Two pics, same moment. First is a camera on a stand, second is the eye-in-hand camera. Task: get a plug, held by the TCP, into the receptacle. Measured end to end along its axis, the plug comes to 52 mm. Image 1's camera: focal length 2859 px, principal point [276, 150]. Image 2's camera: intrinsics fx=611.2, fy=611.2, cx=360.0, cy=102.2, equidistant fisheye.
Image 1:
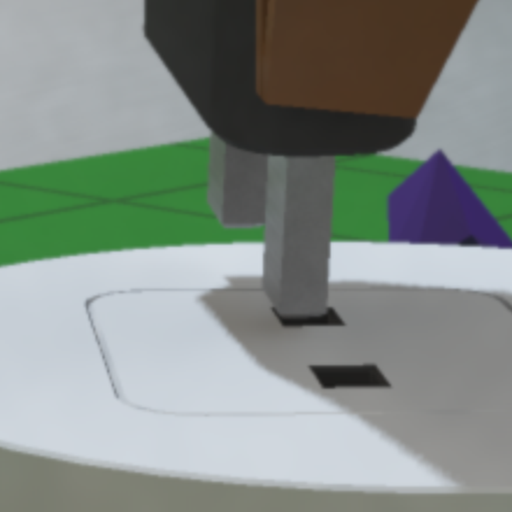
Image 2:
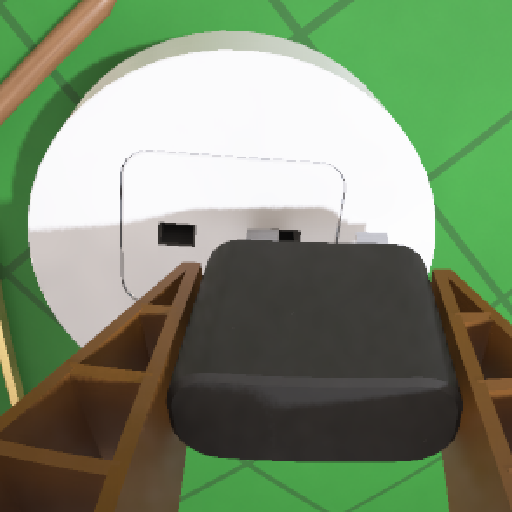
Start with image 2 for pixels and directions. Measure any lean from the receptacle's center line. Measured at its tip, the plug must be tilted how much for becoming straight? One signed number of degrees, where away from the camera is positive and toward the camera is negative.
-2°

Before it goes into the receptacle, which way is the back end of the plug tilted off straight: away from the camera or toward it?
The back end is tilted 2° toward the camera.

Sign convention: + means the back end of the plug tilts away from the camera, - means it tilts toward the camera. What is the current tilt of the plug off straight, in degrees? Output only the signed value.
-2

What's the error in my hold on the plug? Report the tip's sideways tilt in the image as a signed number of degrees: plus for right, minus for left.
9°

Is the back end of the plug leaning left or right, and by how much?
Left, 9°

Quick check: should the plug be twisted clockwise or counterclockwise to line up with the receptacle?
clockwise

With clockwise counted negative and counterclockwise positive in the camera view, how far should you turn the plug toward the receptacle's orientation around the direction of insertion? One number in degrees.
-6°

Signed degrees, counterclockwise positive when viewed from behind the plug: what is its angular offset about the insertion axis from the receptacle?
+6

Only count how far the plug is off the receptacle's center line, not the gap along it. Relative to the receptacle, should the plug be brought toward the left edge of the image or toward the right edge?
It should be brought toward the left edge.
